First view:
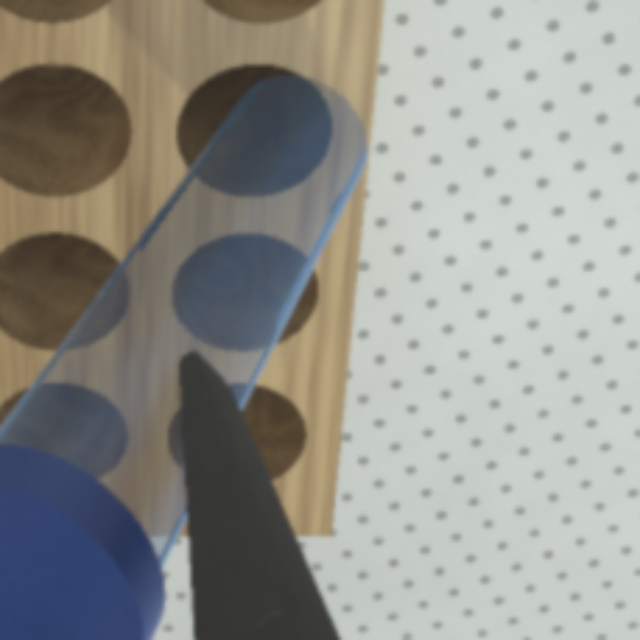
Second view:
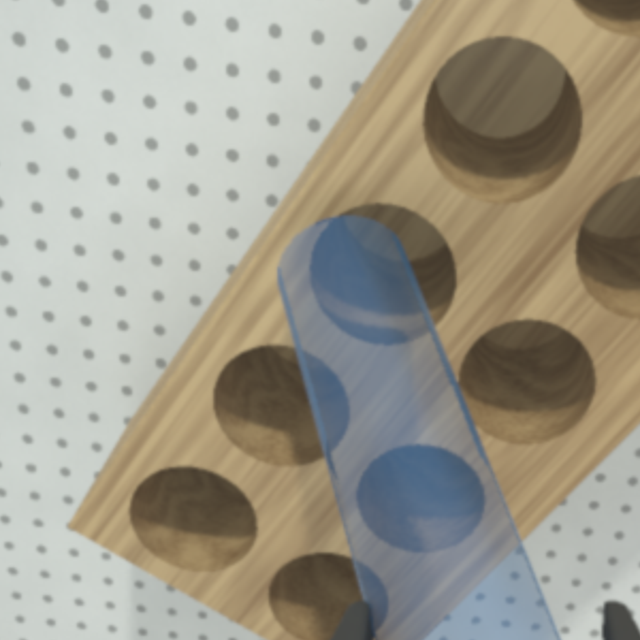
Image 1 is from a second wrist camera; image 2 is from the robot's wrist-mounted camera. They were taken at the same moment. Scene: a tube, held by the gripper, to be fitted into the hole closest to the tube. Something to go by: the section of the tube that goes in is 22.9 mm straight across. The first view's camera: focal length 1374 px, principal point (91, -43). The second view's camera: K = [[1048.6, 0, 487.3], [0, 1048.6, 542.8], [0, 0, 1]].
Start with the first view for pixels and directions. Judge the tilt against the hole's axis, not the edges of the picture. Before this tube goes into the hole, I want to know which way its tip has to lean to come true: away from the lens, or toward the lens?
Toward the lens
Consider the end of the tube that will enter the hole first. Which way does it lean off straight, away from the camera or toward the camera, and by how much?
Away from the camera, 8°
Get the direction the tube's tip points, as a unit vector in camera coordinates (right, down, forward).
[0.41, -0.34, 0.85]
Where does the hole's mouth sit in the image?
(254, 132)
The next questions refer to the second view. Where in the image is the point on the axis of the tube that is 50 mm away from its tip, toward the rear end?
(410, 474)
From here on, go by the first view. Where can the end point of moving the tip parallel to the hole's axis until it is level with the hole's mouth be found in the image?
(297, 122)
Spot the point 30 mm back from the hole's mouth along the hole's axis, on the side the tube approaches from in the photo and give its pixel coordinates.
(274, 240)
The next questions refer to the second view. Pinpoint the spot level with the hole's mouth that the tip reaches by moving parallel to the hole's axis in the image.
(344, 261)
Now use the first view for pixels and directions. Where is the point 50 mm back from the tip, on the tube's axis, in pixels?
(196, 304)
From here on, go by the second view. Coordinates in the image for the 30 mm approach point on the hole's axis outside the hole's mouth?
(367, 346)
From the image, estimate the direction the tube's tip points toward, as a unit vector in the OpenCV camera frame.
[-0.28, -0.76, 0.59]
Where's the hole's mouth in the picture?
(383, 277)
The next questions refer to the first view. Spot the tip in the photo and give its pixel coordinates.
(300, 136)
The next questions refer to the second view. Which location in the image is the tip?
(341, 269)
